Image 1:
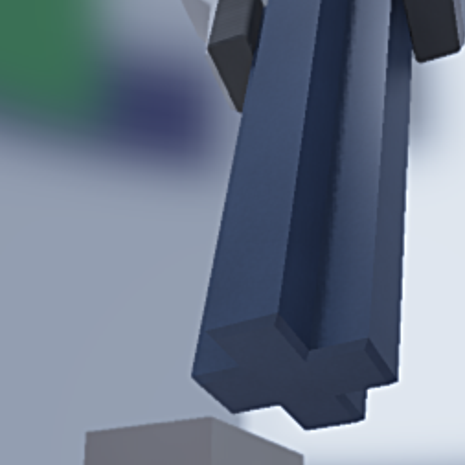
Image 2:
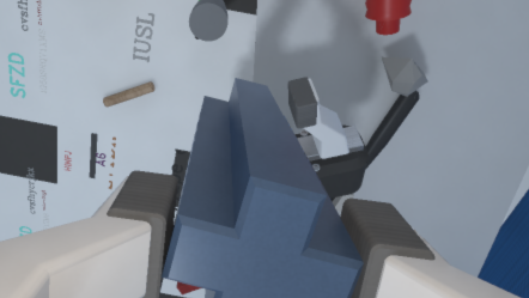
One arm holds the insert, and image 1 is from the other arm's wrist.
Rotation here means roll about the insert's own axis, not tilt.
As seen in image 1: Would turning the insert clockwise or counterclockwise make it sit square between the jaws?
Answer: Clockwise

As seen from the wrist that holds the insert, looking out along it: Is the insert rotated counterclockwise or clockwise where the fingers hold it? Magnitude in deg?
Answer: 8° clockwise

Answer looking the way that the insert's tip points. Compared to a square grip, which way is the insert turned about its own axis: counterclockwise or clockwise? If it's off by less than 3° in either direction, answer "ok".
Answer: Clockwise

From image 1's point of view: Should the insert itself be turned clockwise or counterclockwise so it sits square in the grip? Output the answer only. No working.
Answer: Clockwise
